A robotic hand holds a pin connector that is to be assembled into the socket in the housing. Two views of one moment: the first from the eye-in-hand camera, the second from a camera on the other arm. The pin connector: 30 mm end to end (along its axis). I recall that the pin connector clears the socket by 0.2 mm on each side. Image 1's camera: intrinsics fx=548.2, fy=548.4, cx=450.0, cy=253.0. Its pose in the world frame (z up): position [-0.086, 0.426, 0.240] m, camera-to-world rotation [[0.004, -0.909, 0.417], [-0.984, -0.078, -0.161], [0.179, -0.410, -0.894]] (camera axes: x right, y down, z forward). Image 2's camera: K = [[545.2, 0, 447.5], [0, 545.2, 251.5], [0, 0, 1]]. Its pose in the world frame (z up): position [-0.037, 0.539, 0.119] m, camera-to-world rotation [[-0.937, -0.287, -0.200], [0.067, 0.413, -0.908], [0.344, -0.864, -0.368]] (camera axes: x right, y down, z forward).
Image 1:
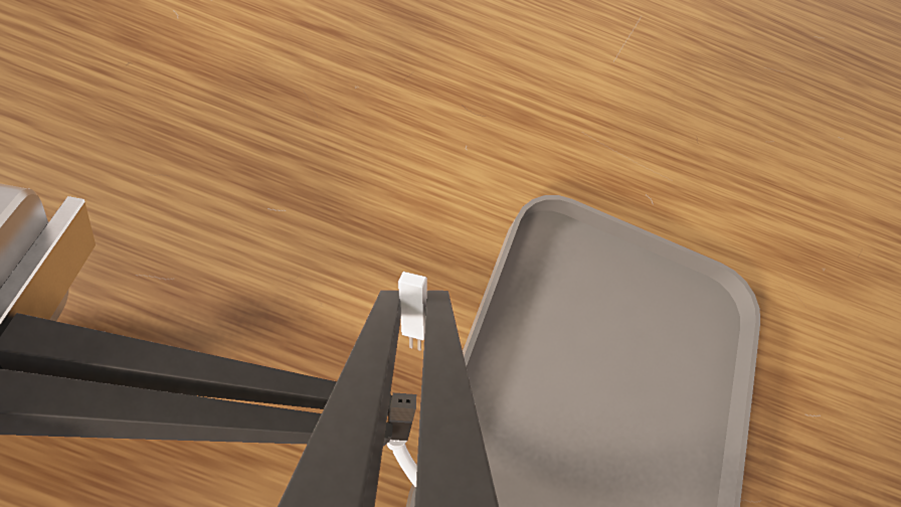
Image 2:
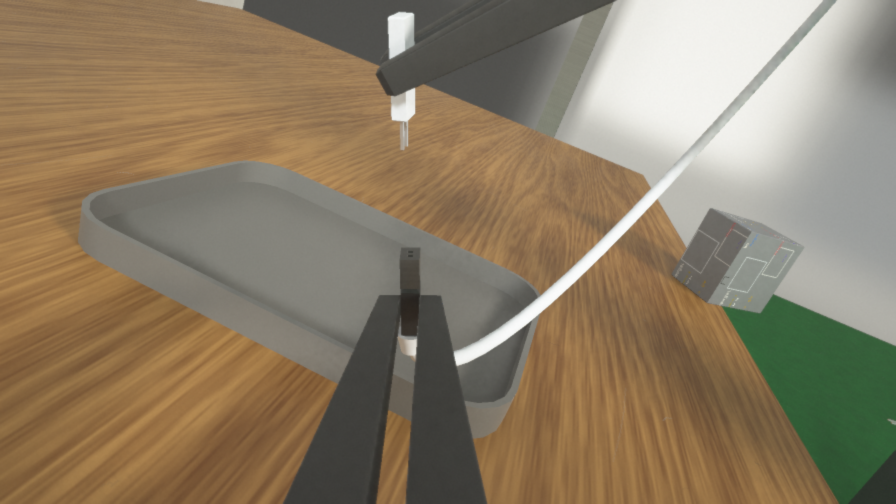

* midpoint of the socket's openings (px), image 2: (410, 253)
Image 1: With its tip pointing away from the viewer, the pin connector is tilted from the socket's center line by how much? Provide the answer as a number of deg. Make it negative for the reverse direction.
1
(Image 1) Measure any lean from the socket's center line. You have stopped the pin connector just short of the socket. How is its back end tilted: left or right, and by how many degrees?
Left, 8°
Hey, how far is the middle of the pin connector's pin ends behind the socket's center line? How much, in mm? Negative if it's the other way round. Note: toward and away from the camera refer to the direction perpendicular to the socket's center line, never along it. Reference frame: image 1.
1.1
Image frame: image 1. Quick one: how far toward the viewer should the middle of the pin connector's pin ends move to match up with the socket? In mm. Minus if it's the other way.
1.1
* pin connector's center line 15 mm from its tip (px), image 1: (414, 315)
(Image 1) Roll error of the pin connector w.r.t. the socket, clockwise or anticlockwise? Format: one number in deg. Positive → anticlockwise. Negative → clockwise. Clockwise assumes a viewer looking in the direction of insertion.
-17
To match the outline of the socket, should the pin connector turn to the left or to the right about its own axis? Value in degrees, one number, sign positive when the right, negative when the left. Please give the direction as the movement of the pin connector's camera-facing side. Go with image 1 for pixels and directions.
17
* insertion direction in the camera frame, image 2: [-0.02, 0.91, 0.41]
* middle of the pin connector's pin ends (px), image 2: (404, 147)
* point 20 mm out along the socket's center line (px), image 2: (409, 179)
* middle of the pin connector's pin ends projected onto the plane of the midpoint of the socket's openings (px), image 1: (404, 397)
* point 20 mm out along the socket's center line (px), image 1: (411, 366)
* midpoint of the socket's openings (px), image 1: (404, 400)
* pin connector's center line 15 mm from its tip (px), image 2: (402, 84)
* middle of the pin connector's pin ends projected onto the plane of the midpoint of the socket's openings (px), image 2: (406, 253)
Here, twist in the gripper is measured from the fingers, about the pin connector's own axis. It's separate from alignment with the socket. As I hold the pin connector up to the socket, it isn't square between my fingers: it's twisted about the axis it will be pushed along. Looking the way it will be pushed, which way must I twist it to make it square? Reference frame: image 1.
Counterclockwise
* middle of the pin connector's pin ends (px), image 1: (415, 348)
